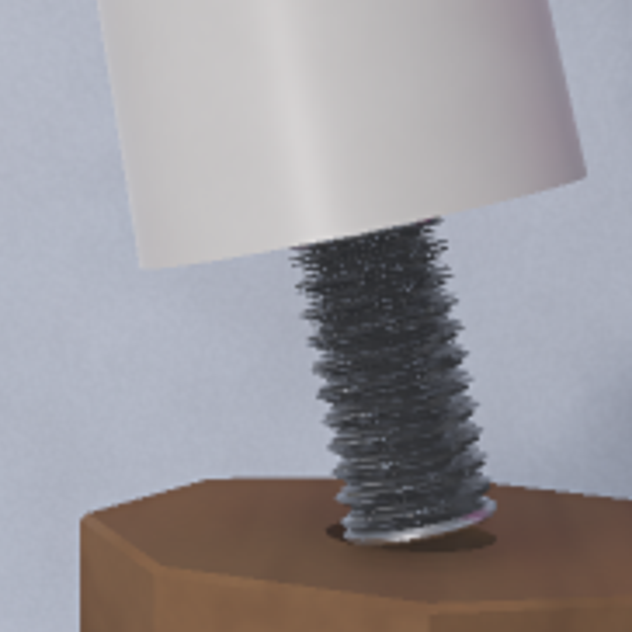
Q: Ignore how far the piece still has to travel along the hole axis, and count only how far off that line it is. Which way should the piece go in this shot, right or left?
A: It should go left.
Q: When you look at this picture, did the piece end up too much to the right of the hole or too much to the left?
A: right
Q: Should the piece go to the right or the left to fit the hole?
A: It should go to the left.
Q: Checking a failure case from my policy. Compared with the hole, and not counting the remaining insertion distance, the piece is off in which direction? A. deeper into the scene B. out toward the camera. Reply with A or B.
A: B
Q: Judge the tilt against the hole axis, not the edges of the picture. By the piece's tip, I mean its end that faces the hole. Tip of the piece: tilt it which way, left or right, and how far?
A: 14° to the left
